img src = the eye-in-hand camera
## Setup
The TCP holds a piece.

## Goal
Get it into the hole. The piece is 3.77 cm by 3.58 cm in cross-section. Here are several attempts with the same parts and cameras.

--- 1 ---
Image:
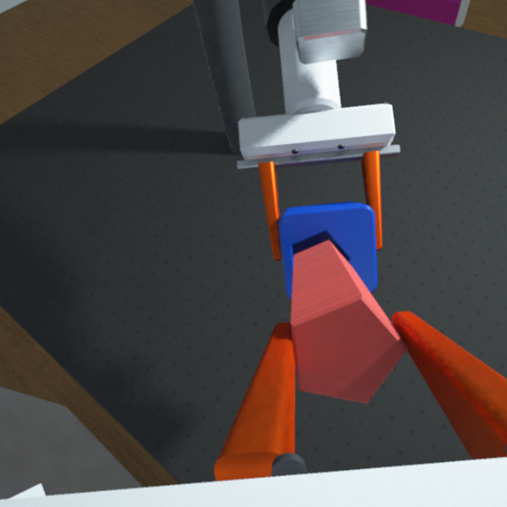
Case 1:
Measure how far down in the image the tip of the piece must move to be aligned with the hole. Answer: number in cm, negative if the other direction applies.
0.00
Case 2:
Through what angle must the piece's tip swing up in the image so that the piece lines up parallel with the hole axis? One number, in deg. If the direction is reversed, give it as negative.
0
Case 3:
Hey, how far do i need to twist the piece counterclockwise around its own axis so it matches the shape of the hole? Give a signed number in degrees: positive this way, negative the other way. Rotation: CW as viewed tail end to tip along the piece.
0
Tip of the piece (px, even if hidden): (321, 270)
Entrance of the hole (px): (318, 261)

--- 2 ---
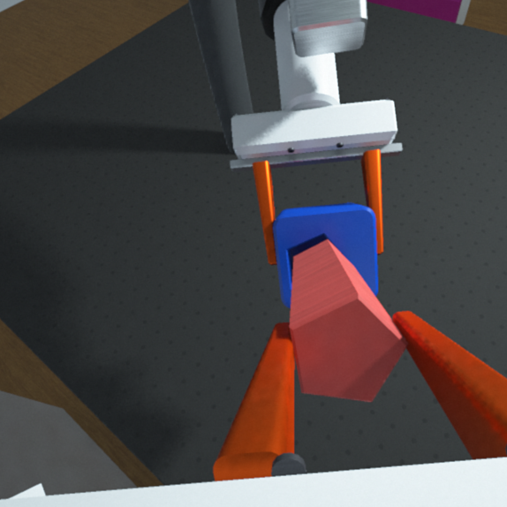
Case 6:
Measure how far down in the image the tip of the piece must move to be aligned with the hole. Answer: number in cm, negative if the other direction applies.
0.05
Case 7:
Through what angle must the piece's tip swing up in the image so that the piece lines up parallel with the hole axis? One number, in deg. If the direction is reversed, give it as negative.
0
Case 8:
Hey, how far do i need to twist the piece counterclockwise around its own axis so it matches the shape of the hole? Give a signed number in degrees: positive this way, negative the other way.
-4
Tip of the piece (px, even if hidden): (321, 270)
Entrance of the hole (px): (316, 267)

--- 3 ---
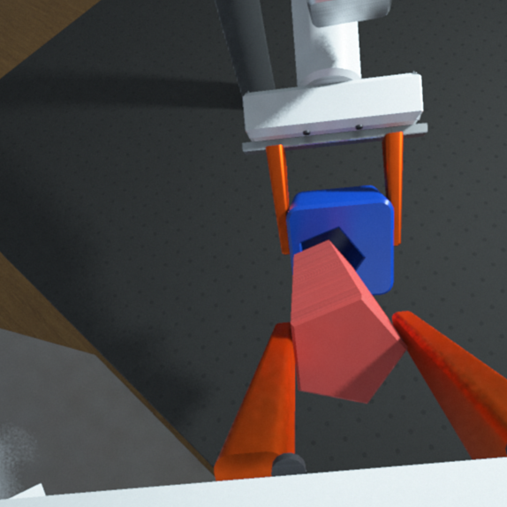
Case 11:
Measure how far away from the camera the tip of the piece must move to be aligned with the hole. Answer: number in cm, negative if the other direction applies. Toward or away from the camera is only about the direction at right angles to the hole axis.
-0.31
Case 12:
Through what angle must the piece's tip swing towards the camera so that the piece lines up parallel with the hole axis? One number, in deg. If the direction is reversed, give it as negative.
8
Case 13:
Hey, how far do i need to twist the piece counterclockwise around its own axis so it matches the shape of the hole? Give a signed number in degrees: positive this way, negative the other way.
0
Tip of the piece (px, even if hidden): (321, 270)
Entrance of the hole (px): (329, 260)

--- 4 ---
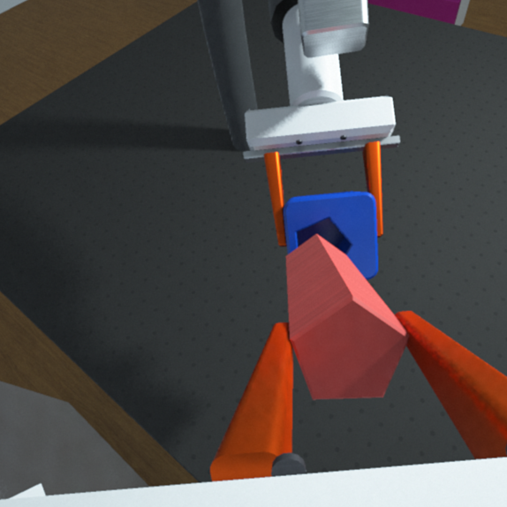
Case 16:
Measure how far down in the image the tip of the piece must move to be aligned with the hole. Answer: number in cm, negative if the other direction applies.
-0.46
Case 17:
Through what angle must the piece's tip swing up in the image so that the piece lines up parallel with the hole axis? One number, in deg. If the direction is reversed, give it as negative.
-2
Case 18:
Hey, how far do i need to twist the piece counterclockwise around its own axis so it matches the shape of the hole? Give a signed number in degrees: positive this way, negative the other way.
-13
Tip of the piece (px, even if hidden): (316, 265)
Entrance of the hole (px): (322, 247)

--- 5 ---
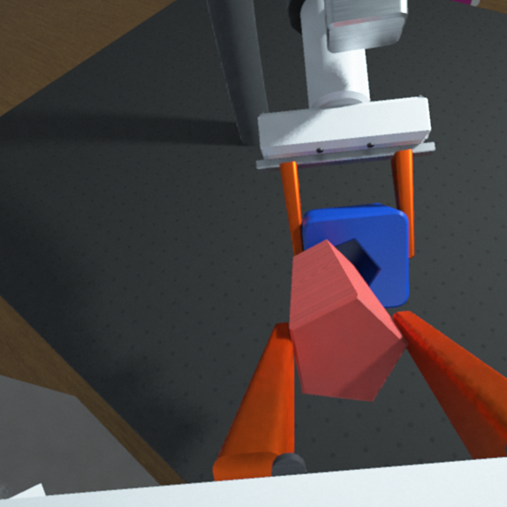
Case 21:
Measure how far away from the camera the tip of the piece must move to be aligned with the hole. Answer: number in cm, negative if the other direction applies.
0.77
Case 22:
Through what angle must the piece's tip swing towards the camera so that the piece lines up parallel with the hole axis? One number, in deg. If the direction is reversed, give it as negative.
2
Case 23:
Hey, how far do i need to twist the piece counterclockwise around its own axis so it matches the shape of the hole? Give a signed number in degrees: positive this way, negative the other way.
-5
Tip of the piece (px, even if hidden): (321, 270)
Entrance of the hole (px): (345, 272)
